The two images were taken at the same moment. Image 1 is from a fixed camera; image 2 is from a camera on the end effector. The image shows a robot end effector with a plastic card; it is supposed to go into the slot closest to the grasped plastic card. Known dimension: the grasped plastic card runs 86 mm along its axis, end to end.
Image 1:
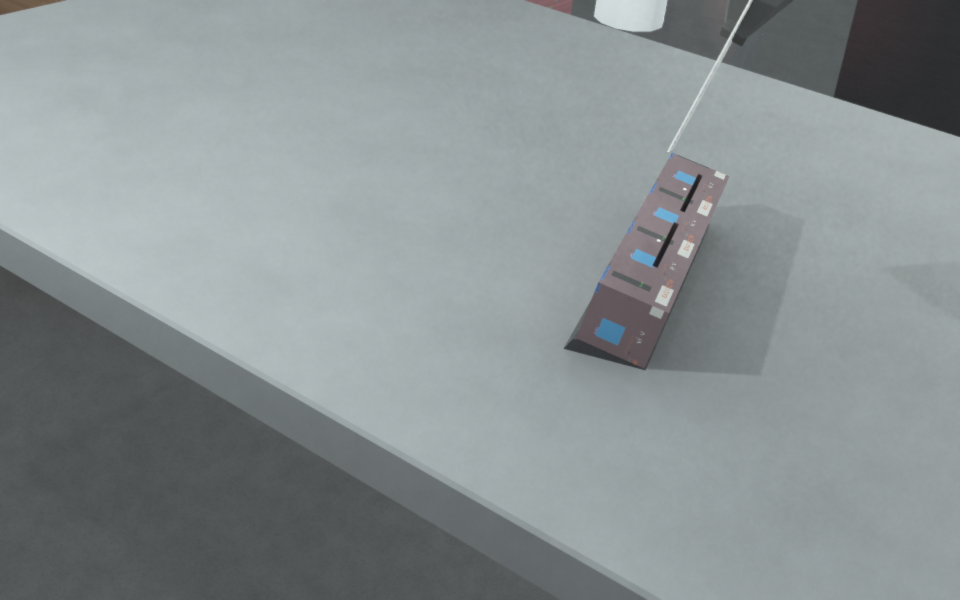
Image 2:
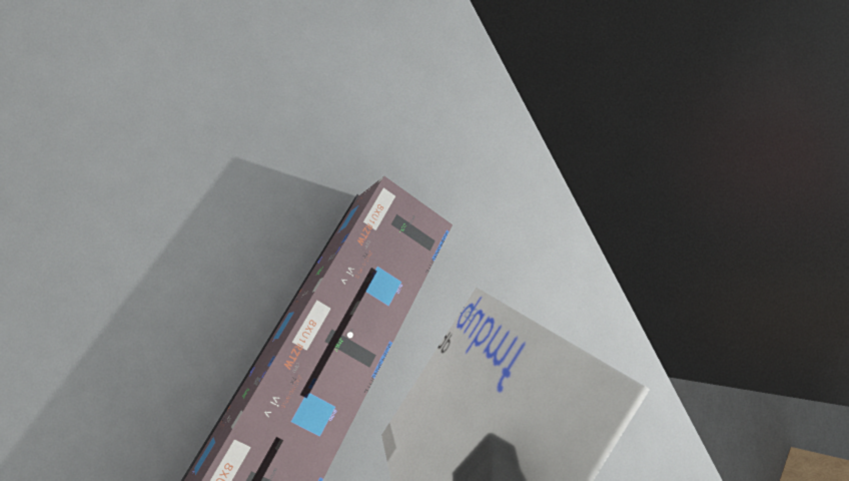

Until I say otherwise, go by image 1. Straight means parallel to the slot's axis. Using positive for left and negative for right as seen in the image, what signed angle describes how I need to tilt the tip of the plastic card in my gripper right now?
-6°

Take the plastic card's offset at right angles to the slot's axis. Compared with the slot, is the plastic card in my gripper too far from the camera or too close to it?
It's too far from the camera.

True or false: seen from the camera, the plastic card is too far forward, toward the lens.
False

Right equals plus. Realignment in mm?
17.0 mm

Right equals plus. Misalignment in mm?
-17.0 mm

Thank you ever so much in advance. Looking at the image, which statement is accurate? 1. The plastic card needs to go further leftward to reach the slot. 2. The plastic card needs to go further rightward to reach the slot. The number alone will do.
2

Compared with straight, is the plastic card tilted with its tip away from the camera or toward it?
It's tilted with its tip toward the camera.

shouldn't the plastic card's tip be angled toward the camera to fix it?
no

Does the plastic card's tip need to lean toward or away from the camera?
It needs to lean away from the camera.
